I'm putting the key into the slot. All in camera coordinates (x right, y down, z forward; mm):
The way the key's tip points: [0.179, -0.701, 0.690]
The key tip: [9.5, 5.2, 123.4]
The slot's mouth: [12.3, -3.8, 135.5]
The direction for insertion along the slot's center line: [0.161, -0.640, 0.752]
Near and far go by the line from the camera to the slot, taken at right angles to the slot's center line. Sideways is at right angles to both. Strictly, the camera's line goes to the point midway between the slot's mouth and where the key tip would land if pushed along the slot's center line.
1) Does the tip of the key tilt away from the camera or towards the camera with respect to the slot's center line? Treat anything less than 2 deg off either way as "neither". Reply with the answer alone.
Towards

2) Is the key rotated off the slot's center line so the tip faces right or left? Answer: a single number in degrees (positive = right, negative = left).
1

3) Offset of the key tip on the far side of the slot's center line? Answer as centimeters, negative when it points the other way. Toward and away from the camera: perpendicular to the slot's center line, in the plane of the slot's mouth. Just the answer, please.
-0.10
